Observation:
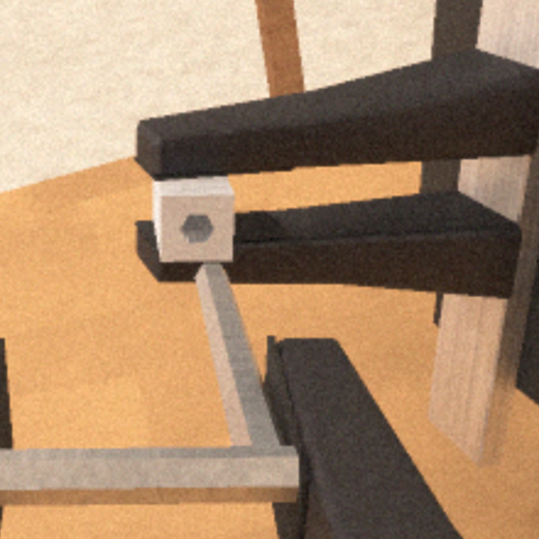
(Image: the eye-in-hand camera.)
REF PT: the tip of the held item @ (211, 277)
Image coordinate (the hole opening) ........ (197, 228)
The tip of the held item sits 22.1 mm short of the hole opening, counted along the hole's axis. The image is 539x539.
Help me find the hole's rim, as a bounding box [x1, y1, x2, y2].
[181, 214, 213, 243]
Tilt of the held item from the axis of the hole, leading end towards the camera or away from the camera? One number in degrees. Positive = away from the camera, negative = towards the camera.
7.6
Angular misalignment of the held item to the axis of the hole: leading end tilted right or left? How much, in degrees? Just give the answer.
0.1° right
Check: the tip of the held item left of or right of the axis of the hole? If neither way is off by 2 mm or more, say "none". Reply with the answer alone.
none
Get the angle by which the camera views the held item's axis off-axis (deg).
14.4
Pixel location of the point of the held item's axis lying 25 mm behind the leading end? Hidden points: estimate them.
(225, 326)
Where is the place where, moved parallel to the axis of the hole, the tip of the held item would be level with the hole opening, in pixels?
(197, 227)
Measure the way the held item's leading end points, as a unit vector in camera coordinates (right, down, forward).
[-0.03, -0.35, 0.94]
